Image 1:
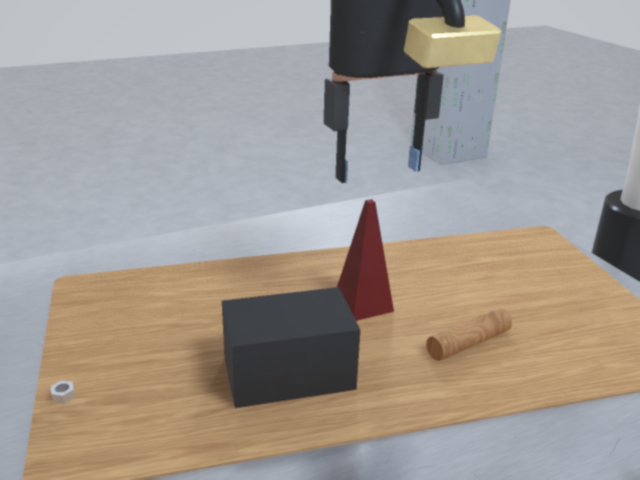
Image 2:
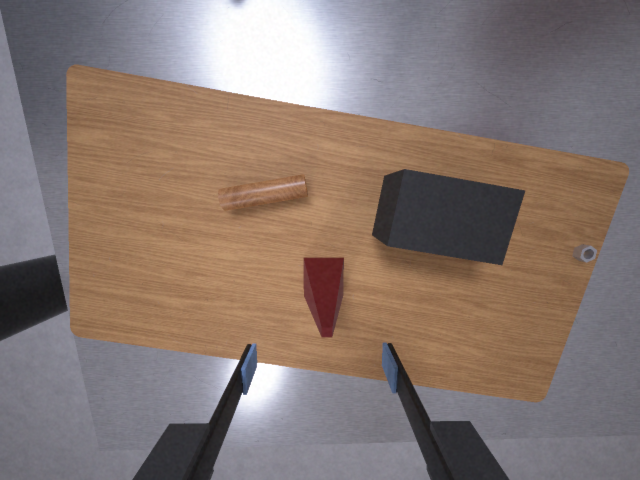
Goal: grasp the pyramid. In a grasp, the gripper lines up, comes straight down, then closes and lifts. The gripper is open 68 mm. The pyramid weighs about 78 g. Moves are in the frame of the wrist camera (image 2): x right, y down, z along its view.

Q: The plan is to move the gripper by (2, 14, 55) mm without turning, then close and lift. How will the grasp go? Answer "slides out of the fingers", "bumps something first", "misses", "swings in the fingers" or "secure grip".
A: misses
